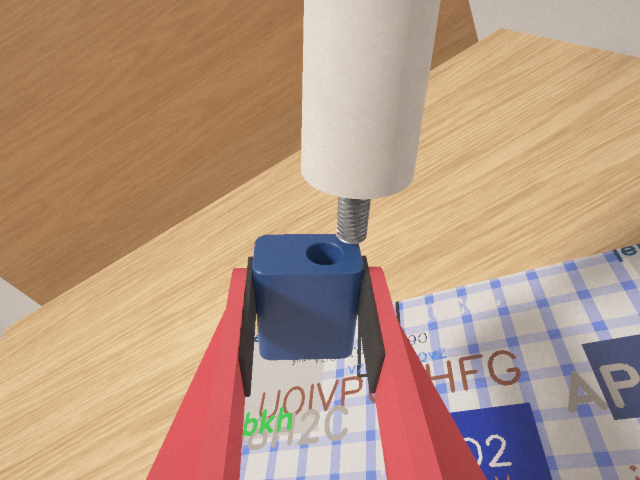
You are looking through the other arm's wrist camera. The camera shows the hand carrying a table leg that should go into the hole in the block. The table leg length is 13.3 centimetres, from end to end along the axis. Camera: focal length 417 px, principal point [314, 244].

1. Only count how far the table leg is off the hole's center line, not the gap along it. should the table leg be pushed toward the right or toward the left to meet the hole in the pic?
toward the left

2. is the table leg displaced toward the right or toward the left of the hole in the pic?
toward the right

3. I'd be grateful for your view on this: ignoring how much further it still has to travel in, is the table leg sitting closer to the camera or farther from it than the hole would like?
farther

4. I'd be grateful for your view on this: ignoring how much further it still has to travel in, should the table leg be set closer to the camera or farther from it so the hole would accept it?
closer

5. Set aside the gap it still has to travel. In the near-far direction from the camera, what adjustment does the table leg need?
Move it nearer the camera.
